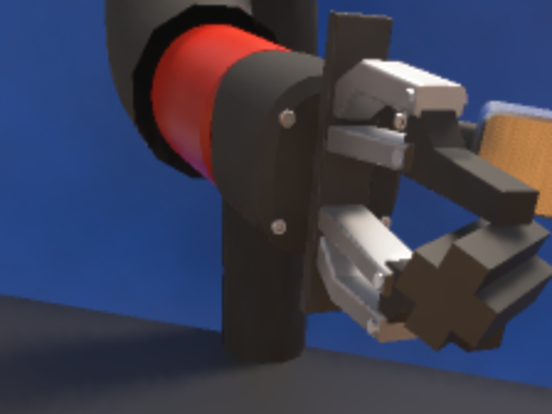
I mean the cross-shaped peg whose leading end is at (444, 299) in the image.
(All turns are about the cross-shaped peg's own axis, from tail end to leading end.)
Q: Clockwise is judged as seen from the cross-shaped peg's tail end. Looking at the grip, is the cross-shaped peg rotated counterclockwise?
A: yes

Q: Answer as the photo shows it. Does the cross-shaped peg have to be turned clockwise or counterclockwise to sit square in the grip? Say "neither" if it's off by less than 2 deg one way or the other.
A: counterclockwise

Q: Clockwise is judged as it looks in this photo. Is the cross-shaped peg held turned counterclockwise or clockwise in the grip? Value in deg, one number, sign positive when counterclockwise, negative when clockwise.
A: -19.7
